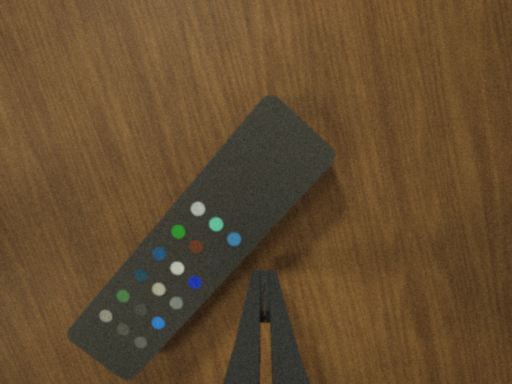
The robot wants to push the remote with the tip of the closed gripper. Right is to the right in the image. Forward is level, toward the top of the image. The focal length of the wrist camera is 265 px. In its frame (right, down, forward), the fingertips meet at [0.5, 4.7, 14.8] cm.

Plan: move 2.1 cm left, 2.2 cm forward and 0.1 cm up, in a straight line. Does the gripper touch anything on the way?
Yes

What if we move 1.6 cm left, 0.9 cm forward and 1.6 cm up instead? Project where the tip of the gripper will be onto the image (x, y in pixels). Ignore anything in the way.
[233, 272]

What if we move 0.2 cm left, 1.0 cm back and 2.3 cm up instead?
[260, 317]

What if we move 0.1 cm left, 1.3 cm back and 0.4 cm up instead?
[262, 300]
